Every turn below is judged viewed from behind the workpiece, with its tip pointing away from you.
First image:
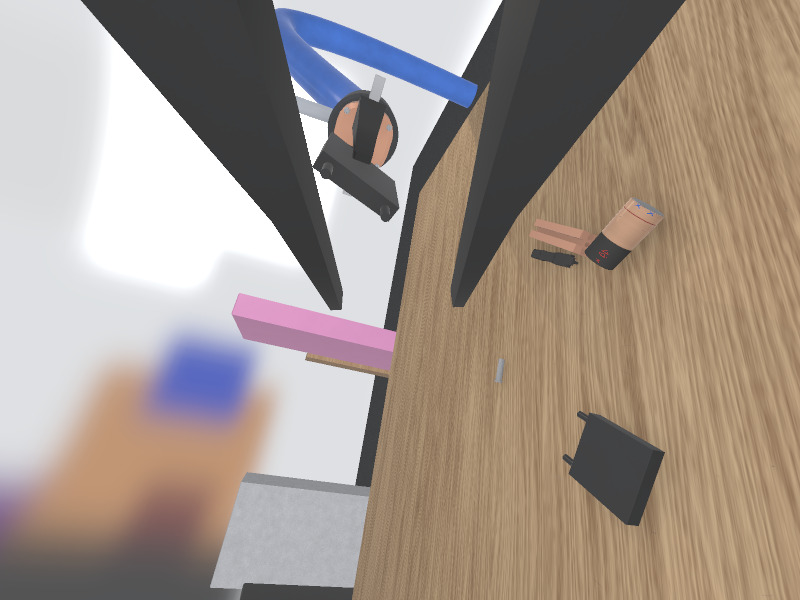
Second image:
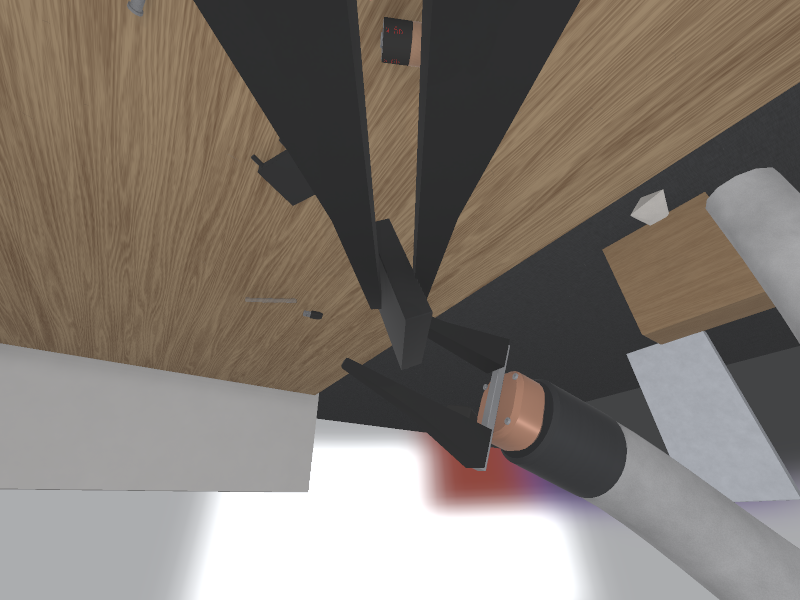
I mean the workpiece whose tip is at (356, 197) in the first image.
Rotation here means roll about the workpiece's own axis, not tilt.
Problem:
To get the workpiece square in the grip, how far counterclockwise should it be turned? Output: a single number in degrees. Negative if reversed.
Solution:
-18
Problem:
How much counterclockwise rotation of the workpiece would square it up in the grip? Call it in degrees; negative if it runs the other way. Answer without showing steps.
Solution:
-18
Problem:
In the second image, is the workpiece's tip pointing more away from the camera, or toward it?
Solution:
Away
